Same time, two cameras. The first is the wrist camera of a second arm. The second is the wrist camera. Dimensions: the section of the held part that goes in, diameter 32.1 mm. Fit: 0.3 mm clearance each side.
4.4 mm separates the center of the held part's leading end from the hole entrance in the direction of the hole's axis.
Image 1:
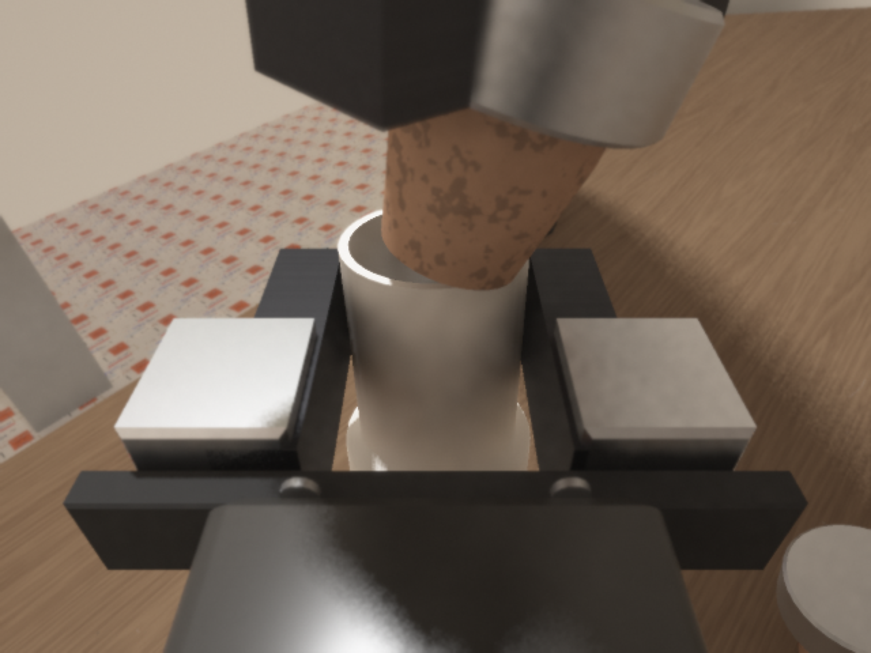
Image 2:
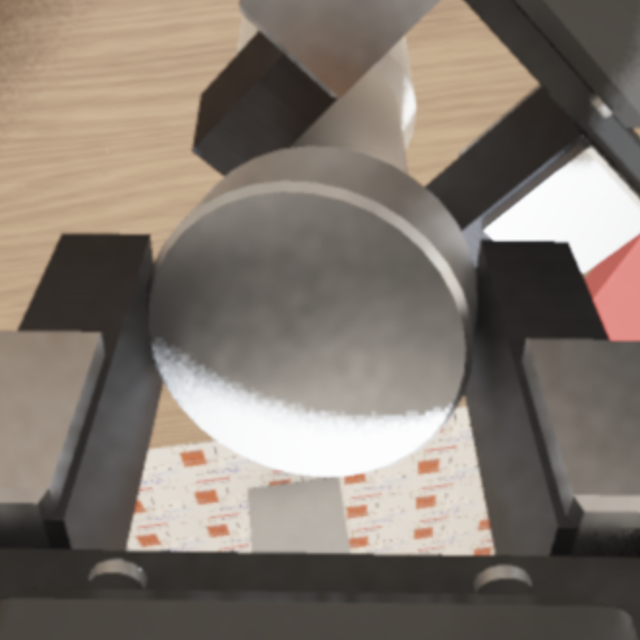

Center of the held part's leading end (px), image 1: (450, 247)
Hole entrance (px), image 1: (434, 239)
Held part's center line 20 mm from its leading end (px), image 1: (491, 135)
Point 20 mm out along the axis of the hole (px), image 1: (431, 134)
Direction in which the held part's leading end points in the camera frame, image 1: [-0.29, 0.76, 0.58]
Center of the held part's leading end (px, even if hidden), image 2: (356, 221)
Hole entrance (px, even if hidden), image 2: (321, 252)
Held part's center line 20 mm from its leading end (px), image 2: (335, 268)
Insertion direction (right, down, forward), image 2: [0.01, -0.70, 0.71]
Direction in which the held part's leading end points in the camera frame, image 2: [0.20, -0.49, 0.85]
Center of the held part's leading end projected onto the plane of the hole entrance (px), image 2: (355, 206)
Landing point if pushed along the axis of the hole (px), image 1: (450, 270)
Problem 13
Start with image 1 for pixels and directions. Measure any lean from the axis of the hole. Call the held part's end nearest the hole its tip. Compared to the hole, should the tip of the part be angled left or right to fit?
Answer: Right.
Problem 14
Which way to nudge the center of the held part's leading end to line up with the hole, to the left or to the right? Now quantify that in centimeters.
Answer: 0.3 cm left
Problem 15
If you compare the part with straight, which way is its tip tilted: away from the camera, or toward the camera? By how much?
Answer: Away from the camera, 2 degrees
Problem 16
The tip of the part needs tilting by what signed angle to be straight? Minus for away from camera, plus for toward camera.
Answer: +2°
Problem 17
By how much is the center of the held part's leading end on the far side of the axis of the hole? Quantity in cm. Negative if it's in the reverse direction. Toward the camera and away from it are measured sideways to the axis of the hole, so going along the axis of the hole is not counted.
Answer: -1.2
